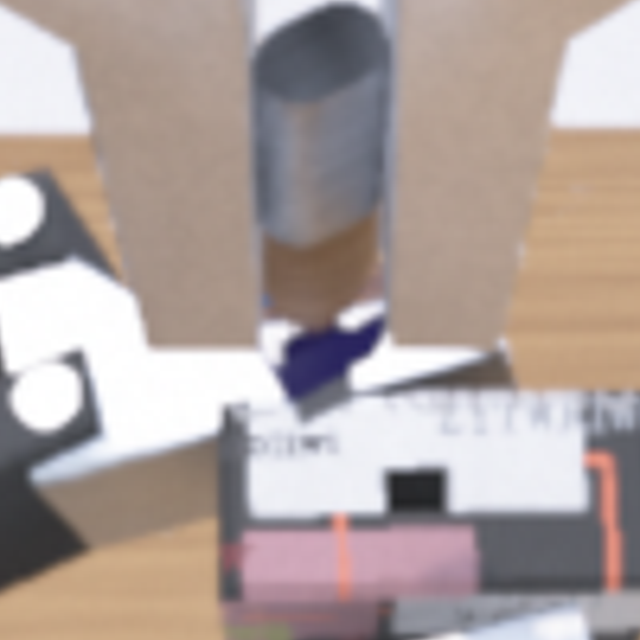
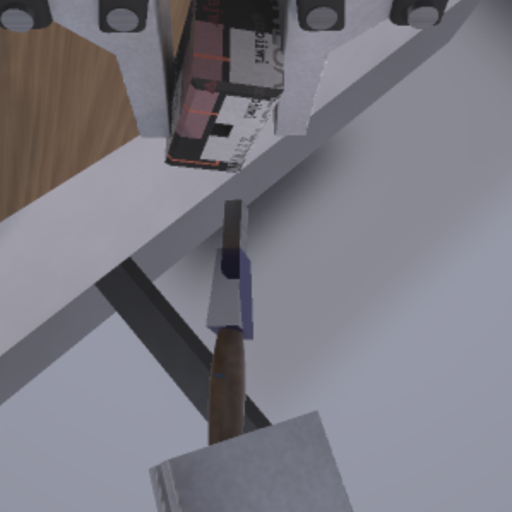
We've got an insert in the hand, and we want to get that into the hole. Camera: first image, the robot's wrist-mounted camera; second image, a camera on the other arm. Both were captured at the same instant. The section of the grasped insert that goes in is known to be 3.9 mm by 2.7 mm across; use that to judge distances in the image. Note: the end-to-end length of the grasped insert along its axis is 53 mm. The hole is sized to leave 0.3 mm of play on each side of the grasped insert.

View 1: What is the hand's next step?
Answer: Tilt the insert's rear end 2° farther from the camera, pivoting on its tip. Twist it 28° clockwise, as seen from its rear end. Move the insert 7 mm right and 1 mm closer to the camera. Then push it straight in.

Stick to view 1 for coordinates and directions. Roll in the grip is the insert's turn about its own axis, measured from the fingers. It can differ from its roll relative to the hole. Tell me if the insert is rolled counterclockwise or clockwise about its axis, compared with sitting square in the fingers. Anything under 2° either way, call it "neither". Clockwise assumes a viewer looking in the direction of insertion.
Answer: Counterclockwise

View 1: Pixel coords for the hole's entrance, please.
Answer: (416, 489)

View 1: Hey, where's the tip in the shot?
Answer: (317, 397)

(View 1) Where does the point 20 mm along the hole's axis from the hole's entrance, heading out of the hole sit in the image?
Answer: (427, 396)

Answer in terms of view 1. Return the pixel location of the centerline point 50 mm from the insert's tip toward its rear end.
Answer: (321, 82)

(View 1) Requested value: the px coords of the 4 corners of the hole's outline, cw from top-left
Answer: (383, 468), (447, 466), (449, 511), (385, 512)

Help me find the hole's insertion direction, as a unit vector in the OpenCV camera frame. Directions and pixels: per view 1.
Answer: [-0.05, 0.37, 0.93]

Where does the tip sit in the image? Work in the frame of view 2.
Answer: (236, 204)

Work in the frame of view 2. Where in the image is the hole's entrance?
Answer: (221, 130)

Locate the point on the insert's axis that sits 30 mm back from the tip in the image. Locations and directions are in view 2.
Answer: (226, 417)

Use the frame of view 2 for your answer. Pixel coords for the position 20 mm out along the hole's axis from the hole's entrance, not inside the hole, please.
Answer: (218, 242)

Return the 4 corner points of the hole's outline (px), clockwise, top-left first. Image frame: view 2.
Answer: (214, 123), (233, 125), (227, 137), (209, 135)

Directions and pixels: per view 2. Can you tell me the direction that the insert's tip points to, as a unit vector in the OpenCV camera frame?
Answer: [0.04, -0.87, 0.49]

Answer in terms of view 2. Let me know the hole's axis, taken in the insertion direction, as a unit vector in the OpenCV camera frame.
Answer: [0.00, -0.87, 0.48]

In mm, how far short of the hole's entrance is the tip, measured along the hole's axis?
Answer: 16 mm

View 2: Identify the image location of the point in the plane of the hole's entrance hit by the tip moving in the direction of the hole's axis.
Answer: (237, 112)

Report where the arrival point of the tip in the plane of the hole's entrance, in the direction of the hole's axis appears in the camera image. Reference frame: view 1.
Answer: (318, 472)
